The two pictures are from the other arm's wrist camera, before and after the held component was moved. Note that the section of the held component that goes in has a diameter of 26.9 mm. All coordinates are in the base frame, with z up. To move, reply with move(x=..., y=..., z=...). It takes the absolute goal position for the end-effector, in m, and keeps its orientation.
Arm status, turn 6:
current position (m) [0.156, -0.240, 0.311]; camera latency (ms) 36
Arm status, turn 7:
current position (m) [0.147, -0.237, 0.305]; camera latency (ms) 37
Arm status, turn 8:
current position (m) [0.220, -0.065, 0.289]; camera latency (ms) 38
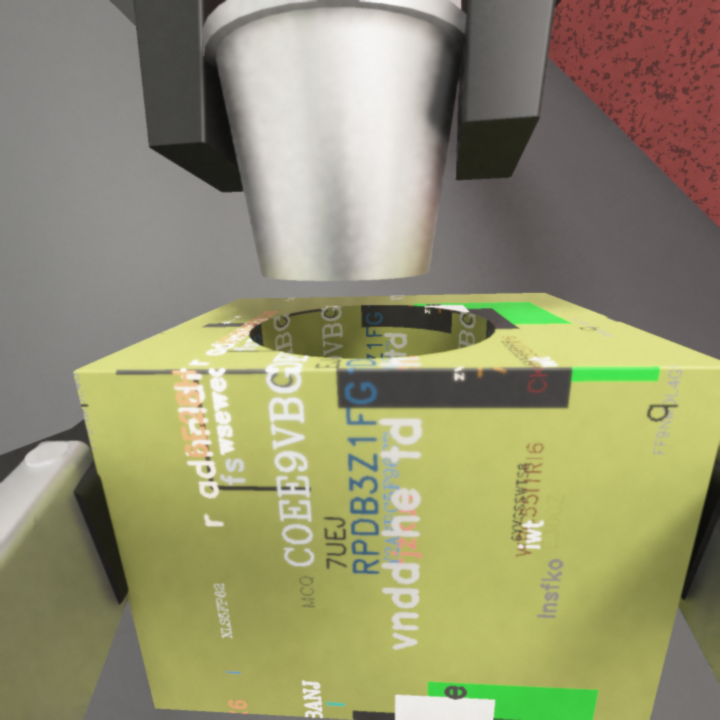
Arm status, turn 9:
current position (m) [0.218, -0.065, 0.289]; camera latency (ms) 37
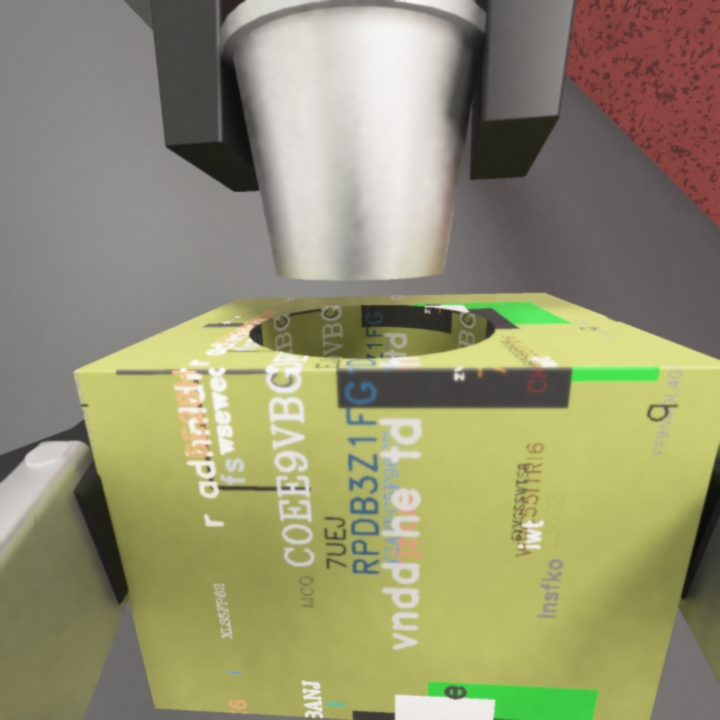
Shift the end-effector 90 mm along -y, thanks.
move(x=0.218, y=-0.155, z=0.289)
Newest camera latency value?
37 ms
